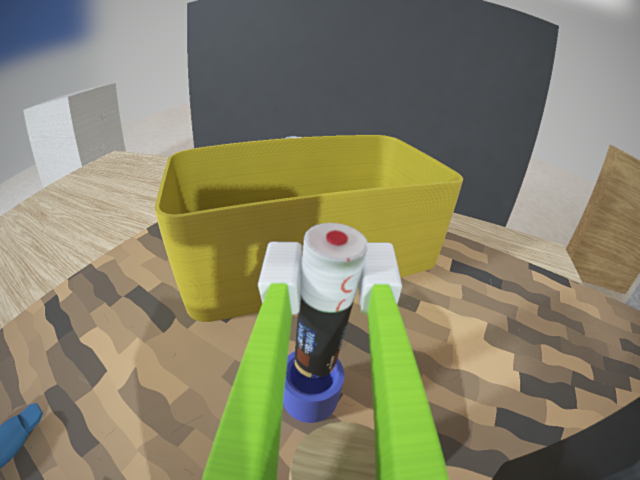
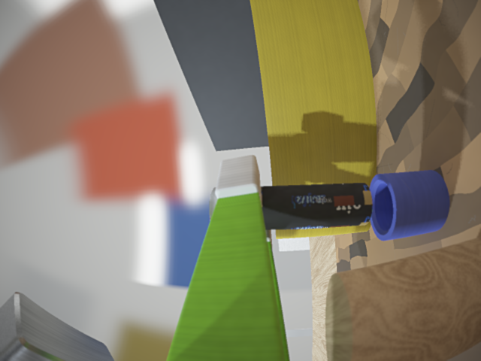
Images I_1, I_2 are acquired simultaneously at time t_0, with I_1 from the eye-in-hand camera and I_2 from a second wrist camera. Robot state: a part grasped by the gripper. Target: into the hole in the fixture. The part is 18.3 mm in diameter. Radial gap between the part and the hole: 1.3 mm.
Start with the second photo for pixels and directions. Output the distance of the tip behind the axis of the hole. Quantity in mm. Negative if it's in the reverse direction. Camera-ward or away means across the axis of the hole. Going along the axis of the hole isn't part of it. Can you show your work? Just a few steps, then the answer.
The second photo: tip at (364, 203), hole at (380, 207)
The first photo: tip at (315, 360), hole at (312, 372)
Let g be the gap along the axis, d the offset away from the second photo's camera, and s the offset downward in the second photo
s ≈ -2.3 mm
In the second photo it looks 7.1 mm out along the axis: 0.9 g + 0.43 d + 0.01 s = 7.1
In the first photo it looks 0.8 mm across the axis (right is positive): -0.76 d - 0.66 s = 0.8
Solving: g = 7.5 mm, d = 0.9 mm
So: 0.9
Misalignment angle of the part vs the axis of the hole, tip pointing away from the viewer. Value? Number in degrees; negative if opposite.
2
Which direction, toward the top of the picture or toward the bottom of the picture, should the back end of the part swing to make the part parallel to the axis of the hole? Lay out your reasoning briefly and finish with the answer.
Tip at (364, 203)
50 mm back along its center line: (249, 208)
If it were straight, that would be at (250, 212)
The difference has a component of 3.9 px toward the top of the picture
At about 2.37 px/mm, that's 3.9 / 2.37 = 1.6 mm
Its back end leans asin(1.6 / 50) = 2° that way, so its tip points toward the bottom of the picture
So: Down
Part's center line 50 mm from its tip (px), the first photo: (330, 278)
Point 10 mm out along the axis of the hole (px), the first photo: (313, 361)
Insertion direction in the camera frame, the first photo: [-0.06, 0.81, 0.58]
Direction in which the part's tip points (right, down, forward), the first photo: [-0.11, 0.81, 0.58]
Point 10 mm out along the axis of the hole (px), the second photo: (360, 209)
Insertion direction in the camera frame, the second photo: [0.98, -0.07, -0.18]
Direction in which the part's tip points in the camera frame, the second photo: [0.99, -0.03, -0.15]
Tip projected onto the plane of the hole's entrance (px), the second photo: (379, 202)
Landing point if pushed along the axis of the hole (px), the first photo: (314, 368)
